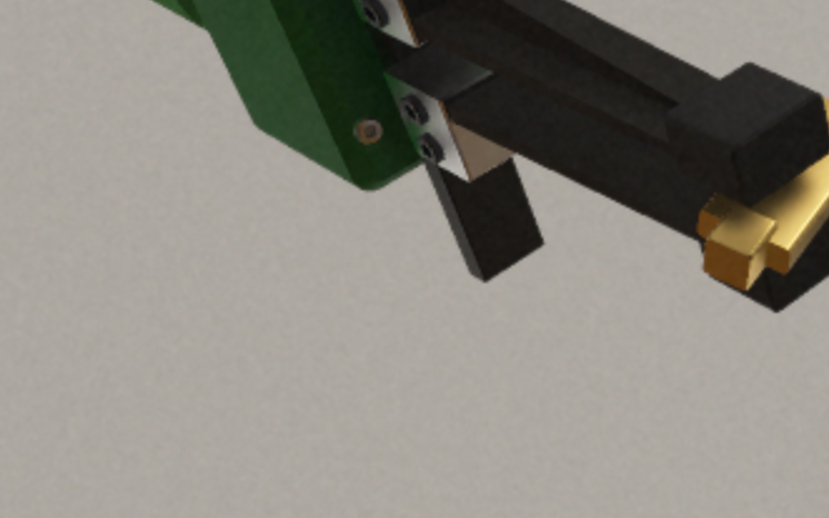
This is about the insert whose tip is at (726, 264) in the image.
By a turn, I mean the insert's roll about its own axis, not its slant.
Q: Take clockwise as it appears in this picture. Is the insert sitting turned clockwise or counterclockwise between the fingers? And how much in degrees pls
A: Clockwise, 19.9°
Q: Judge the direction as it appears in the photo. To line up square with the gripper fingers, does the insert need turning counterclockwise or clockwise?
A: Counterclockwise
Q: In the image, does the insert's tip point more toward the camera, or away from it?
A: Toward
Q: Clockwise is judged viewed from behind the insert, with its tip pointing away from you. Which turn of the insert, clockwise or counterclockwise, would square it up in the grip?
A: Clockwise
